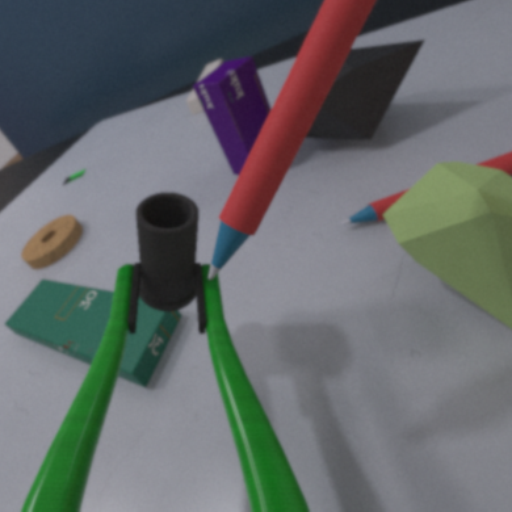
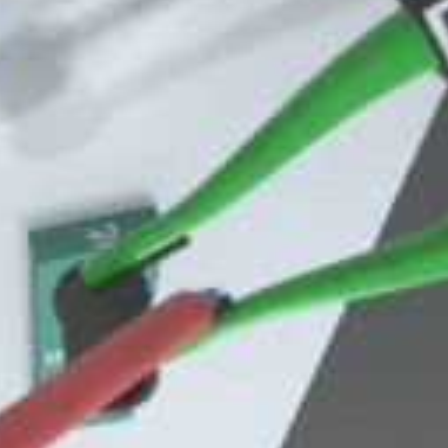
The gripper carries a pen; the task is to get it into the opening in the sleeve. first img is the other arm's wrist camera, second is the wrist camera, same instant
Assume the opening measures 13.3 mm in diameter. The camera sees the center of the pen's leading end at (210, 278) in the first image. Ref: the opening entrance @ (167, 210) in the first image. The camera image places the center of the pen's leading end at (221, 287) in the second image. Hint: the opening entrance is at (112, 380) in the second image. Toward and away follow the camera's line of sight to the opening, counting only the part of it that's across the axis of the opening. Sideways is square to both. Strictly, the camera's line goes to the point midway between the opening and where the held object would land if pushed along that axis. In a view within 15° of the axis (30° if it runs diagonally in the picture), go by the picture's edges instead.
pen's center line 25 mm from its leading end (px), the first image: (265, 168)
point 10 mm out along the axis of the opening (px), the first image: (167, 179)
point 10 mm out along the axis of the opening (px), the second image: (117, 411)
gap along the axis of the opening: 2.9 mm
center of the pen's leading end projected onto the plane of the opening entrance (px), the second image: (218, 279)
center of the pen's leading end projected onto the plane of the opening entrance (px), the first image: (209, 287)
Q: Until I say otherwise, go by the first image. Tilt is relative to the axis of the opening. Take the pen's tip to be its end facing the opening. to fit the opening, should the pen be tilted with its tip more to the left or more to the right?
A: right
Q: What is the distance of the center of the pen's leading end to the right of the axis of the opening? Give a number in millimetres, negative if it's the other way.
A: 10.6
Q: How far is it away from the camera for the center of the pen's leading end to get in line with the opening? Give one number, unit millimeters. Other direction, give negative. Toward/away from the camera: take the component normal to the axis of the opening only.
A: 24.9
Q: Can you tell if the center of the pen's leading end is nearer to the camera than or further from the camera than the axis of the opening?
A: nearer
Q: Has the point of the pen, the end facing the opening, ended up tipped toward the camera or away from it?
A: Toward the camera
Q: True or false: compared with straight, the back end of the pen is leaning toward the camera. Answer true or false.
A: false
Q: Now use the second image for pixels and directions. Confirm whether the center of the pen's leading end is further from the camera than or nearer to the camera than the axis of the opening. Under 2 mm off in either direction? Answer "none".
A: nearer
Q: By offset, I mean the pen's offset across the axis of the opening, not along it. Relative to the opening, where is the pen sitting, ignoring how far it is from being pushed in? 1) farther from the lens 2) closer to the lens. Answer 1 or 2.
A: 2
